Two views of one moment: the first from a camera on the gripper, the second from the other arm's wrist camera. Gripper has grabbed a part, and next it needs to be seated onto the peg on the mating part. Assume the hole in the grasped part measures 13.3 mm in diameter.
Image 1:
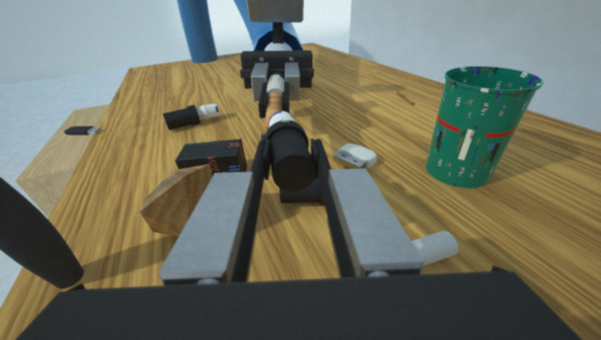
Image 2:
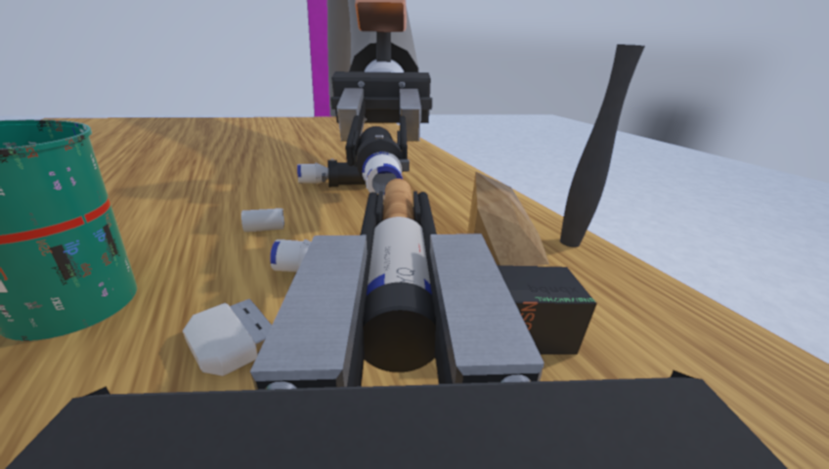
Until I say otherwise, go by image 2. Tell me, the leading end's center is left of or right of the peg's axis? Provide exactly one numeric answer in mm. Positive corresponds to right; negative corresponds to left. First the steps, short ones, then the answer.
Leading end at (384, 183), peg at (398, 189)
Gap along the axis ≈ 1.4 mm
Pushed straight on, it lands at (384, 184)
Its miss has a component of 13.5 px left
Scale that way ≈ 1.98 px/mm
Offset = 13.5 / 1.98 = 6.8 mm
Answer: -6.8
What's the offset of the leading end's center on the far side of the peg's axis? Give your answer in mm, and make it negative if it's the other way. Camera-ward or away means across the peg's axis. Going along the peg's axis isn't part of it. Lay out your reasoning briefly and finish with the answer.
Image 2: leading end at (384, 183), peg at (398, 189)
Image 1: leading end at (281, 123), peg at (273, 126)
Let g be the gap along the axis, d the offset away from image 2's camera, and s the offset to the right in image 2
s ≈ -6.8 mm
In image 2 it looks 3.3 mm out along the axis: 0.33 g - 0.94 d - 0.05 s = 3.3
In image 1 it looks -2.9 mm out along the axis: 0.46 g + 0.87 d + 0.18 s = -2.9
Solving: g = 1.4 mm, d = -2.7 mm
Answer: -2.7
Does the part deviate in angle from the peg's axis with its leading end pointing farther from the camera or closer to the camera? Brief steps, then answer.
Leading end at (384, 183)
50 mm back along its center line: (378, 152)
If it were straight, that would be at (387, 158)
The difference has a component of 5.6 px closer to the camera
At about 1.57 px/mm, that's 5.6 / 1.57 = 3.6 mm
Its rear end leans asin(3.6 / 50) = 4° that way, so its leading end points farther from the camera
Answer: farther
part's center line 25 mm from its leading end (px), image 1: (285, 137)
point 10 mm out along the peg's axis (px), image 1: (272, 132)
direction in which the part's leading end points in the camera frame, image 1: [-0.16, -0.53, 0.84]
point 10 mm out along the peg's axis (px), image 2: (398, 183)
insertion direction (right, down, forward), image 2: [0.05, 0.44, -0.89]
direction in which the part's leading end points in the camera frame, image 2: [0.15, 0.51, -0.85]
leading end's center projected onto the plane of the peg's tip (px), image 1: (281, 122)
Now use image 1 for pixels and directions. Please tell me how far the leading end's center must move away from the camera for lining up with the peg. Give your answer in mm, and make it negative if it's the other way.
3.7
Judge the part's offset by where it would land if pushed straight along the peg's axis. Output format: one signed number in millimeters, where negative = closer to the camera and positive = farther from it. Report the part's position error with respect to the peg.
-3.7
